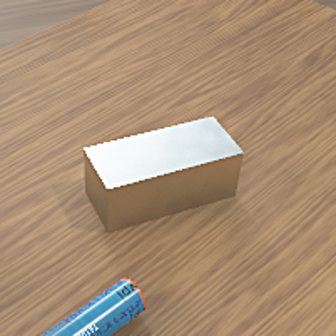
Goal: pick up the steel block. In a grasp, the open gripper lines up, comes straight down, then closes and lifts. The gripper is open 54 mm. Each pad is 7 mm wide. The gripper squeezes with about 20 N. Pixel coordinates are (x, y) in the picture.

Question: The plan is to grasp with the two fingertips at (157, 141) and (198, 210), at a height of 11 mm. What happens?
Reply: It's held firmly, and lifts cleanly.
